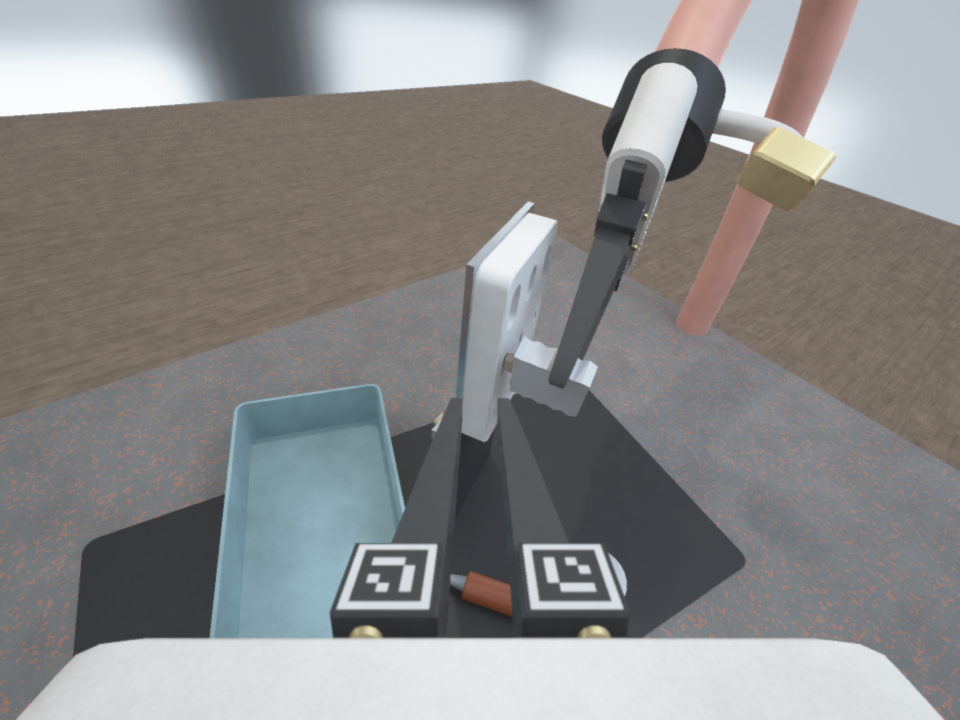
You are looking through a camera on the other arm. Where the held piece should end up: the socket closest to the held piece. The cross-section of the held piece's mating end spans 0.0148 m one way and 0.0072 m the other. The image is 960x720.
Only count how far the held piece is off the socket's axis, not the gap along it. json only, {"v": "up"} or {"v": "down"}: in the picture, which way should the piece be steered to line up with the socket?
{"v": "down"}
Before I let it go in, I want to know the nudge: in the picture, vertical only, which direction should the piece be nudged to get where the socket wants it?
Down
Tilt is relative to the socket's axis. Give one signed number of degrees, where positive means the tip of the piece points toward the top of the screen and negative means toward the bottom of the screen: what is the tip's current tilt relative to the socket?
2
